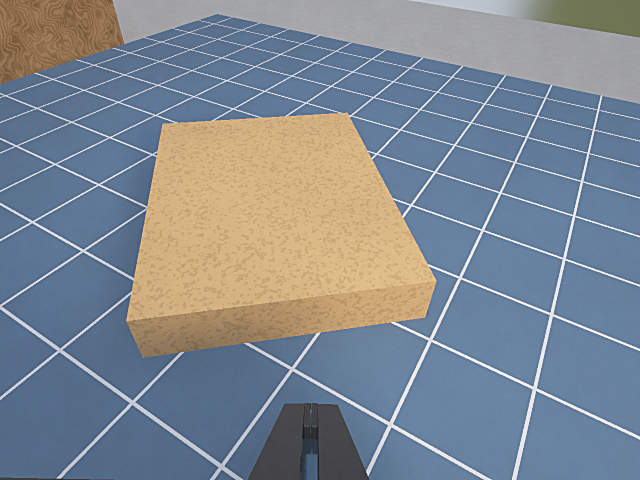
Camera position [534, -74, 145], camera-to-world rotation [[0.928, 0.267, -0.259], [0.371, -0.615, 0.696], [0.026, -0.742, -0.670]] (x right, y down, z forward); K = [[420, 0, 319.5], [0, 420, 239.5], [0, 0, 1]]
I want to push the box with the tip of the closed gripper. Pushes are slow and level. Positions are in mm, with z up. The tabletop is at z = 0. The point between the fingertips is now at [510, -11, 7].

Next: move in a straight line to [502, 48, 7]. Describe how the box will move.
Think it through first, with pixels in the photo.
The push goes from [311, 408] to [346, 283].
In the photo, it goes mostly up.
The center of mass is at [271, 203]. Projected to the push's height, it's at [271, 211].
The push's line passes right of the center of mass.
Pushing up, right of the center of mass, turns it counterclockwise.
Answer: It slides, and turns counterclockwise by about 10° (seen from above).

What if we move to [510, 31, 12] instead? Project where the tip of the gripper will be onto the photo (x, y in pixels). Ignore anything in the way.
[350, 310]

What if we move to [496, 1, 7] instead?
[288, 367]

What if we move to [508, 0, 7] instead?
[319, 381]

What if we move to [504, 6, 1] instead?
[313, 372]

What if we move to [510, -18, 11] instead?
[303, 421]

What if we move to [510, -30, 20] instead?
[285, 446]
